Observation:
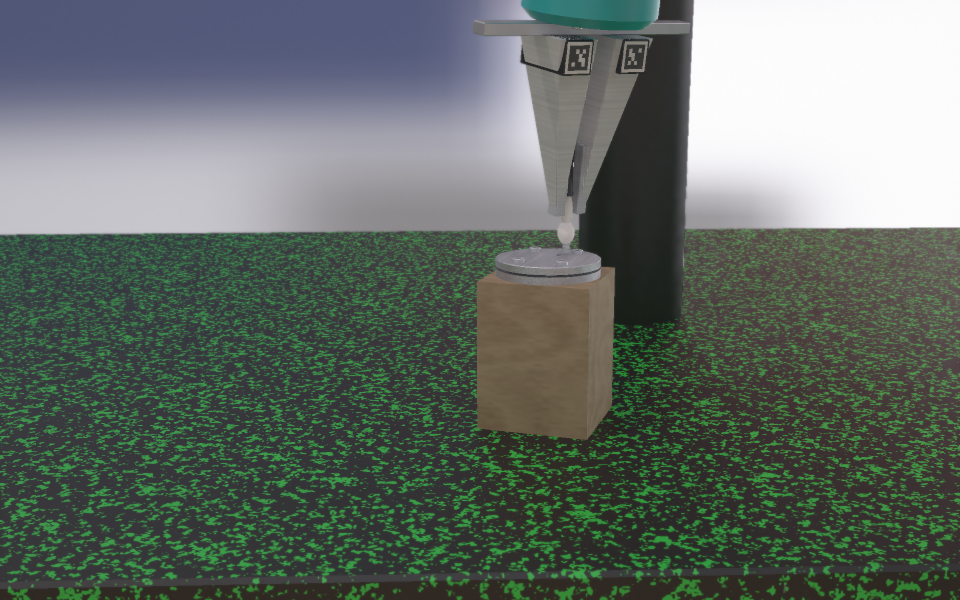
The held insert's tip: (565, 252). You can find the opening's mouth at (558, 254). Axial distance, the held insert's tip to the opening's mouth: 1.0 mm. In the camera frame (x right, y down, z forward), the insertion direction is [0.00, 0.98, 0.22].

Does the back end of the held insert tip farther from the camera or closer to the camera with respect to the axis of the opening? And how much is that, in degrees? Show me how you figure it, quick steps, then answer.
If it were straight, the held insert would be seen about 80° from end-on
It's seen about 80° from end-on
Its back end leans 80 - 80 = 0°
=> 0°
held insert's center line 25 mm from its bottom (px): (566, 204)
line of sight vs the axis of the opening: 79°
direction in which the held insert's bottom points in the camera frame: [0.00, 0.98, 0.22]
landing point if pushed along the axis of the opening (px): (565, 254)
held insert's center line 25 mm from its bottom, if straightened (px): (566, 204)
